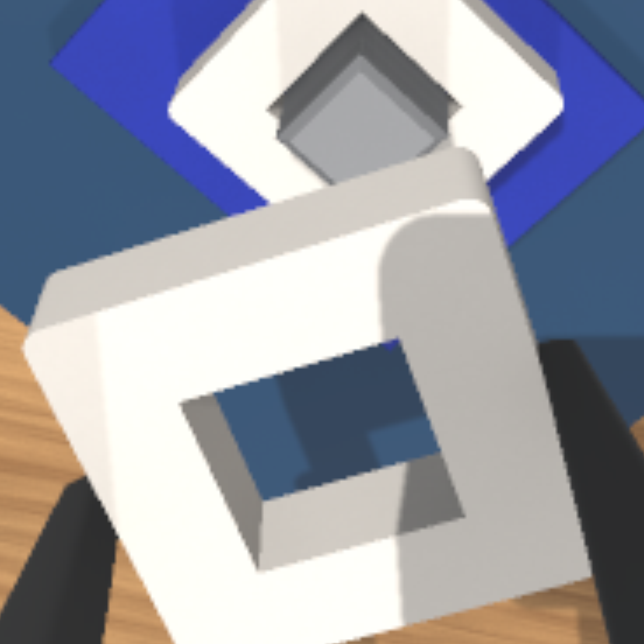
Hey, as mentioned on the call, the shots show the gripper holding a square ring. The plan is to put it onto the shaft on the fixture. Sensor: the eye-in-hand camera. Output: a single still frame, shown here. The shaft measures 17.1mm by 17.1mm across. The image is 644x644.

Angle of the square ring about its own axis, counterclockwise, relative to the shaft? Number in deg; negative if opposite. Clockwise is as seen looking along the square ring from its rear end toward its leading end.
-28
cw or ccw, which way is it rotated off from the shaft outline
cw
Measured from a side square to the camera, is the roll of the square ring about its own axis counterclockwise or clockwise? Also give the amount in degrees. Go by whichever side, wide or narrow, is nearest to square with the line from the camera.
Counterclockwise, 19°
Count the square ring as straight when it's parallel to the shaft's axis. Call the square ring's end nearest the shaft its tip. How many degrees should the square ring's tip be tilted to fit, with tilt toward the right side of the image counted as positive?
3°
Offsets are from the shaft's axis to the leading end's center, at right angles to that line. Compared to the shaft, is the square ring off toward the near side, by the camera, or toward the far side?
Toward the near side, 1.2 mm.
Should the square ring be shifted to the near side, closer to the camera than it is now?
No
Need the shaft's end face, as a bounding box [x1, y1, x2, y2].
[288, 71, 434, 206]
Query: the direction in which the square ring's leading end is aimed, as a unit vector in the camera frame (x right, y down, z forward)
[0.00, -0.49, 0.87]
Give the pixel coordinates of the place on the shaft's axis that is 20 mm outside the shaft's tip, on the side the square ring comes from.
(356, 202)
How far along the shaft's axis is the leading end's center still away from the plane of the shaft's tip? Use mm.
66.9 mm
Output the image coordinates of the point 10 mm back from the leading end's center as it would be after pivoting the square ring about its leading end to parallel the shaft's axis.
(319, 453)
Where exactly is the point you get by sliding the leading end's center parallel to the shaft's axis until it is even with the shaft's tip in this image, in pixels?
(351, 131)
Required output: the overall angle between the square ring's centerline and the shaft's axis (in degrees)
3°
